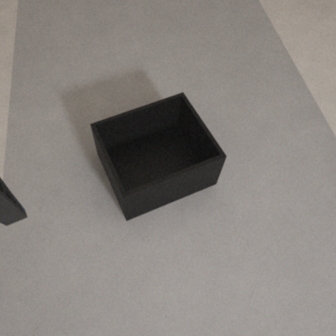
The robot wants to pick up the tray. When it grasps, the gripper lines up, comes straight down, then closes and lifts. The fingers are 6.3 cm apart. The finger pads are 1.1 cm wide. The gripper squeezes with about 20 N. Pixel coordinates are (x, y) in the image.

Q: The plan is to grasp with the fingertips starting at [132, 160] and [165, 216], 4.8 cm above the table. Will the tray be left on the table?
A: No
